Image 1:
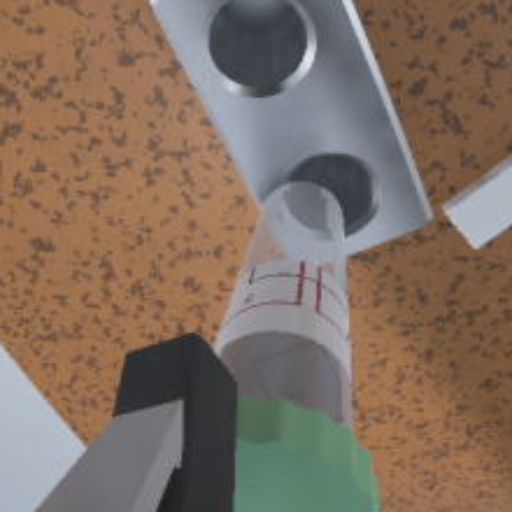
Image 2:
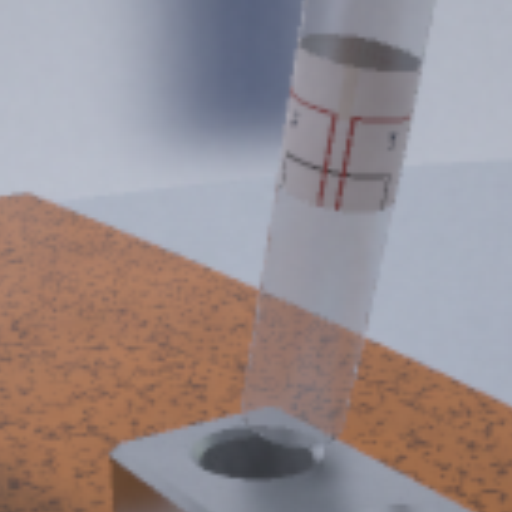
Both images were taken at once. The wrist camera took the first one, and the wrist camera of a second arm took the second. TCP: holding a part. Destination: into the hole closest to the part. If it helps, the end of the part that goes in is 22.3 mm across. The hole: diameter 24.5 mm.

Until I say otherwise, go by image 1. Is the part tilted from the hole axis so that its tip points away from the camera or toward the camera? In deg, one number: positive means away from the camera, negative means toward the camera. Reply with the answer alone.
15
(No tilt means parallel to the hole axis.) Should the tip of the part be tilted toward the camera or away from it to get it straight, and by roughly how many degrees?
Toward the camera, 15°
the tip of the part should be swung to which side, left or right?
left
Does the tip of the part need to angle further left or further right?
Further left
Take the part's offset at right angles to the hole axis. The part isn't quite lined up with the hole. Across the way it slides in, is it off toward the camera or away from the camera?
away
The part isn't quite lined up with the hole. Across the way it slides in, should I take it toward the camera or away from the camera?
toward
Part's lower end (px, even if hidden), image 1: (301, 220)
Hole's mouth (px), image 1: (330, 198)
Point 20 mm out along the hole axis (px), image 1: (338, 240)
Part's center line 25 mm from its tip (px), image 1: (296, 255)
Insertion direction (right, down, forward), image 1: [0.00, -0.44, 0.90]
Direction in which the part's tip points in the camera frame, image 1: [0.11, -0.20, 0.97]
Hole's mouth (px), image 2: (257, 451)
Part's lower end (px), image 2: (291, 419)
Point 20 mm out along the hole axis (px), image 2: (256, 360)
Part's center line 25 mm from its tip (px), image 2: (311, 317)
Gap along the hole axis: 5.2 mm
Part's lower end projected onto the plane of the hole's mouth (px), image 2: (291, 441)
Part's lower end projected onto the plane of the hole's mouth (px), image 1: (300, 209)
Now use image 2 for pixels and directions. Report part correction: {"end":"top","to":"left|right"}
{"end":"top","to":"left"}
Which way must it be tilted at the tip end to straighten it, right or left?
right
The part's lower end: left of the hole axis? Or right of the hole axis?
Right
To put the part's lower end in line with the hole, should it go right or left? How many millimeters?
Left, 7.3 mm
